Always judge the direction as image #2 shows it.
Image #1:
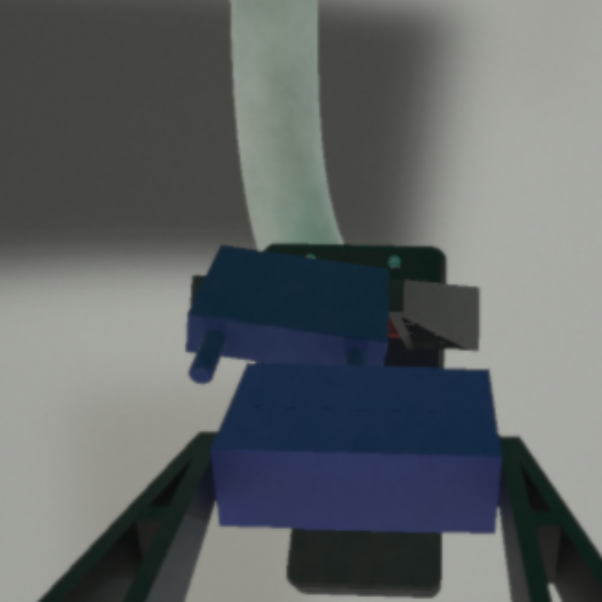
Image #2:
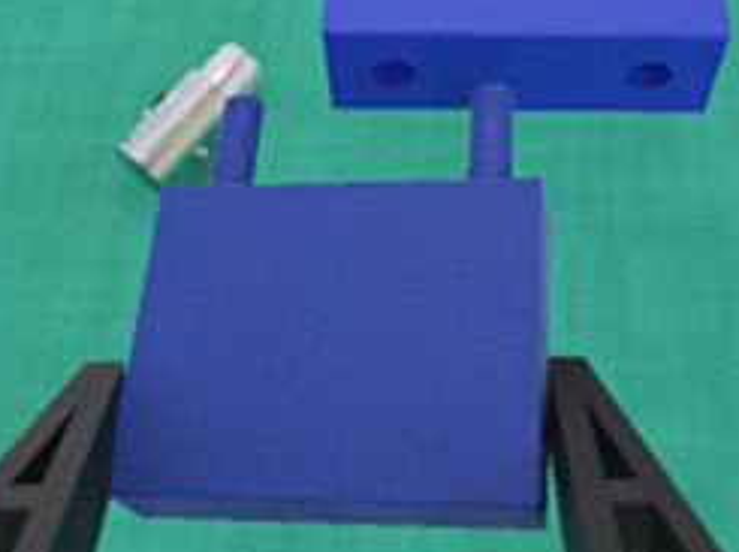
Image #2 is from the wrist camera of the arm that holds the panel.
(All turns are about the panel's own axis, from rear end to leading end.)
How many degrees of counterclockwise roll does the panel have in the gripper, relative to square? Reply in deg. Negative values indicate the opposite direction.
+10

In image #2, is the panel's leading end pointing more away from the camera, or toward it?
Away

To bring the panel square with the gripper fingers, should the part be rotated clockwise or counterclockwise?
Clockwise
